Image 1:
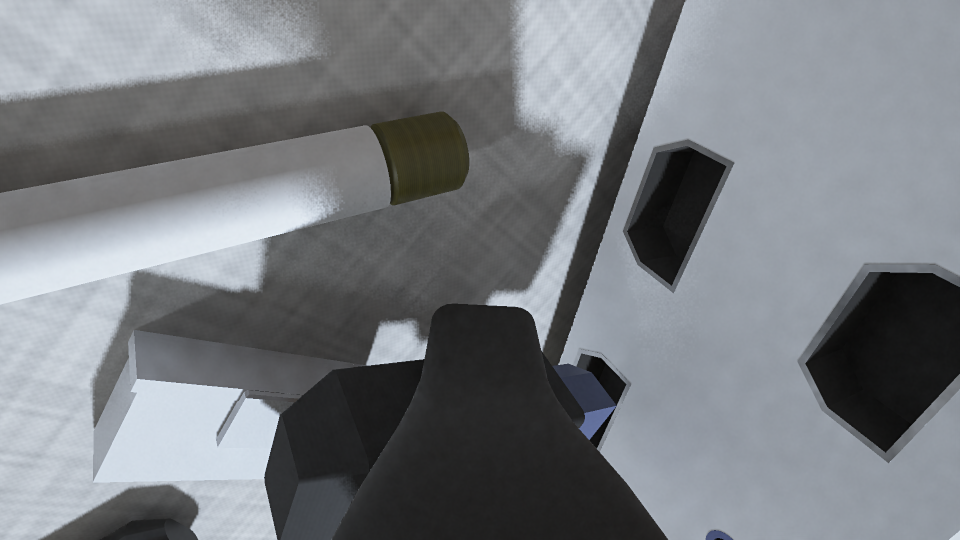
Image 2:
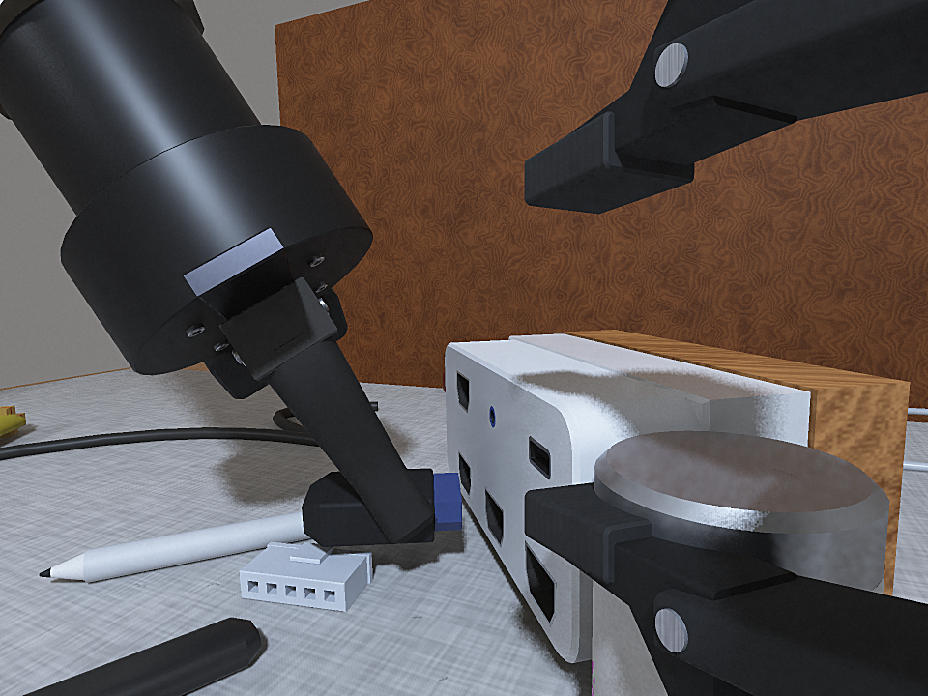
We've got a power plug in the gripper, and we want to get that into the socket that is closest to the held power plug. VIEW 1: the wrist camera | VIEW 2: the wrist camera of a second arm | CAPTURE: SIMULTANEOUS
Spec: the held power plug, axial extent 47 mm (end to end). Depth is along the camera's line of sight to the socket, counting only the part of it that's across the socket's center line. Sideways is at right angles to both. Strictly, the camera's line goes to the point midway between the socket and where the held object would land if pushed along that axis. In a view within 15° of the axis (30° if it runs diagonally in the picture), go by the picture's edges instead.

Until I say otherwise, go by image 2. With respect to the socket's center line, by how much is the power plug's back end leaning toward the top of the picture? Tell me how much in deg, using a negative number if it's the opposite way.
+4

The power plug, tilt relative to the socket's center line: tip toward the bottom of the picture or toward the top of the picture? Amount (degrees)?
Down, 4°

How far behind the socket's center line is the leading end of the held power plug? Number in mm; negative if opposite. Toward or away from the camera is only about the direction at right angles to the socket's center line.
+2

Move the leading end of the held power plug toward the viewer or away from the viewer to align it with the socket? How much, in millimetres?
Toward, 2 mm

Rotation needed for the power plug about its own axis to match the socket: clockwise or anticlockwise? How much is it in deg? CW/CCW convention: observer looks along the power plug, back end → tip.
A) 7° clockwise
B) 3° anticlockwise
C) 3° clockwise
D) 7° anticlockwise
D

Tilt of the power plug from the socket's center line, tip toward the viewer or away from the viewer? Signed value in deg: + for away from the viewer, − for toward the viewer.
-8

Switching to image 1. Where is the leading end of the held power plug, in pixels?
[569, 414]

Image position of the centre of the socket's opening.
[590, 399]

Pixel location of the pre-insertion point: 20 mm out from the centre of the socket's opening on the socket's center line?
[500, 429]

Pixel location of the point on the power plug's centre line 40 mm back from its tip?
[338, 466]

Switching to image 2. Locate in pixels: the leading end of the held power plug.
[460, 502]

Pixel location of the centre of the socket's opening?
[493, 517]

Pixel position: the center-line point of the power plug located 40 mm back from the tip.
[330, 507]

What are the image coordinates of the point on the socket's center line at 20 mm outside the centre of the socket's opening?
[430, 525]

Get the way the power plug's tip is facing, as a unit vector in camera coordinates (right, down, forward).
[1.00, -0.02, 0.06]

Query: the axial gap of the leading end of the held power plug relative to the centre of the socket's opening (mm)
10 mm

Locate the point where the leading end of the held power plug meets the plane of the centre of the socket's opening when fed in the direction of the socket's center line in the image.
[489, 499]

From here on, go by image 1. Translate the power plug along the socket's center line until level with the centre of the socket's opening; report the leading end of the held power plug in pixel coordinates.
[611, 399]

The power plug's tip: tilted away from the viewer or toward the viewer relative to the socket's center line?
Away

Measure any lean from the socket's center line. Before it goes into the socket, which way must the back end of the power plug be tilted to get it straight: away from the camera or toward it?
The back end must be tilted 8° away from the camera.
